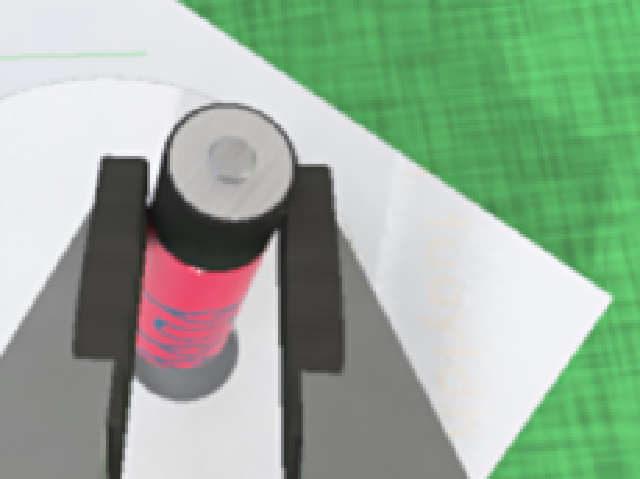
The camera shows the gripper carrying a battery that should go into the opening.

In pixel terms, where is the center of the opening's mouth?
[182, 345]
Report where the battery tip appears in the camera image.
[176, 318]
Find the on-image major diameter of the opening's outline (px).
115 px
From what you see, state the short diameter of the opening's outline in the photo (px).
112 px
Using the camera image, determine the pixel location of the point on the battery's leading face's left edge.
[123, 317]
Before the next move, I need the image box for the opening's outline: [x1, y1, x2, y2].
[124, 289, 239, 402]
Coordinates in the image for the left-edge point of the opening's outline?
[124, 346]
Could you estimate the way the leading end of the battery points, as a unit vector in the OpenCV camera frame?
[-0.05, 0.45, 0.89]
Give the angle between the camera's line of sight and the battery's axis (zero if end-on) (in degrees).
20 degrees
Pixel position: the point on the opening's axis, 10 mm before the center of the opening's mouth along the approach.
[181, 328]
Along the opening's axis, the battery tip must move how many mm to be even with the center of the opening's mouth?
Can't tell exactly from nearly end-on: probably 11 to 34 mm. A look from the side would settle it.
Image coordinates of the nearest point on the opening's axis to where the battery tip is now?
[181, 315]
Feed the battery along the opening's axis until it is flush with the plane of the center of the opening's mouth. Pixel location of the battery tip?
[177, 347]
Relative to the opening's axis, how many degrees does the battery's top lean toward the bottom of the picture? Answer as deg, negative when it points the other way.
-5
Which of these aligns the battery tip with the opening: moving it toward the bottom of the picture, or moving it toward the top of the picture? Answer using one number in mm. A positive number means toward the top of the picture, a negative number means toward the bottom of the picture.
0.4
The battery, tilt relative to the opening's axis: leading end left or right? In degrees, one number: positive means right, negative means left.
-7
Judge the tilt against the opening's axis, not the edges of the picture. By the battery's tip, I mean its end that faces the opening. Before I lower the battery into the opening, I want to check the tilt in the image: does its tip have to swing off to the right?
Yes
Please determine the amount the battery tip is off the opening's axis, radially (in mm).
0.7 mm
